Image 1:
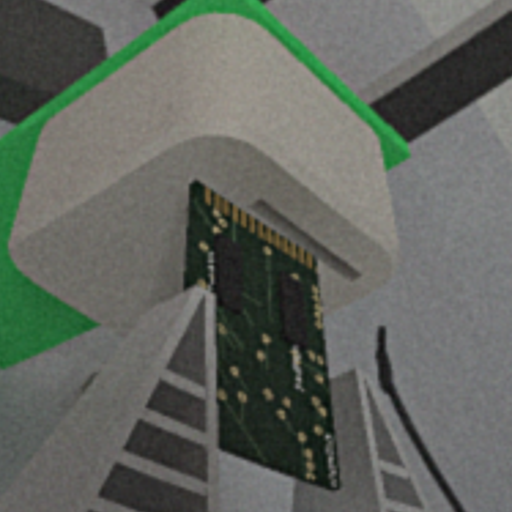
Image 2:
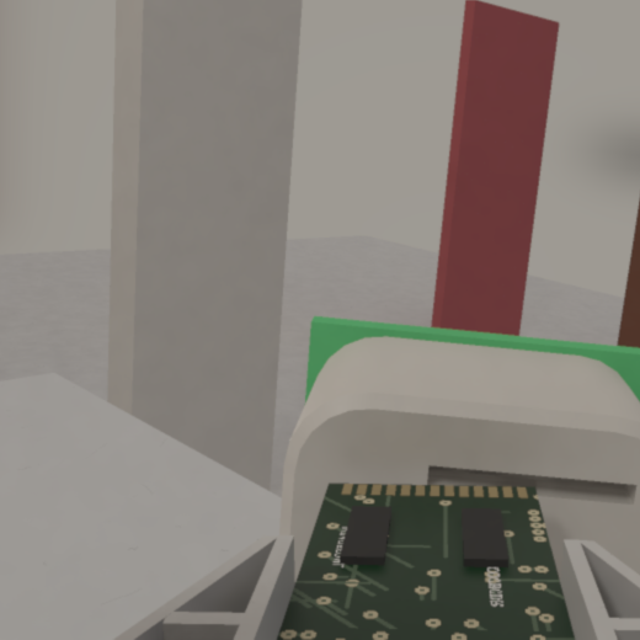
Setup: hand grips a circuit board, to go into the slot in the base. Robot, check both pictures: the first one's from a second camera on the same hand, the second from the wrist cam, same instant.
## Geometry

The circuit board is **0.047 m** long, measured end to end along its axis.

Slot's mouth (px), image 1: (308, 243)
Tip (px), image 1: (255, 221)
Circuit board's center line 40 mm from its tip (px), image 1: (262, 421)
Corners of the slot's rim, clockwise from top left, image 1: (247, 206), (261, 198), (363, 275), (350, 281)
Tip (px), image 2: (432, 489)
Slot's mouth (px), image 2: (531, 485)
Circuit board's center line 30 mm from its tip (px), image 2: (428, 601)
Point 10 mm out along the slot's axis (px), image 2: (540, 516)
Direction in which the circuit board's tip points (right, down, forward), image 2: [0.00, -0.19, 0.98]
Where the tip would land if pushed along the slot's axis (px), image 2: (432, 477)
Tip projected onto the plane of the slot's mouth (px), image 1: (255, 204)
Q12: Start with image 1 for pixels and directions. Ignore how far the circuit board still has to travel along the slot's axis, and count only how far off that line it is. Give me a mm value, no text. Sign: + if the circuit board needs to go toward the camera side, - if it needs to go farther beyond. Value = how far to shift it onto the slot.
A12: -11.3
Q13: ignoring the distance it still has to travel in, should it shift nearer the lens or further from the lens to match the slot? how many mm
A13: further from the lens, 11.3 mm
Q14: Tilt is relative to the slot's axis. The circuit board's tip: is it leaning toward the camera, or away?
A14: away
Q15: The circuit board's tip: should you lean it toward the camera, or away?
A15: toward
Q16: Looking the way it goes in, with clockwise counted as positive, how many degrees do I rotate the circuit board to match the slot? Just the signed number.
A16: +5
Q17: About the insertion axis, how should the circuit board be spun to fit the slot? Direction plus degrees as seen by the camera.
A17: CW 5°
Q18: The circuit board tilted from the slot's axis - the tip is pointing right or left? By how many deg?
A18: Left, 1 degree
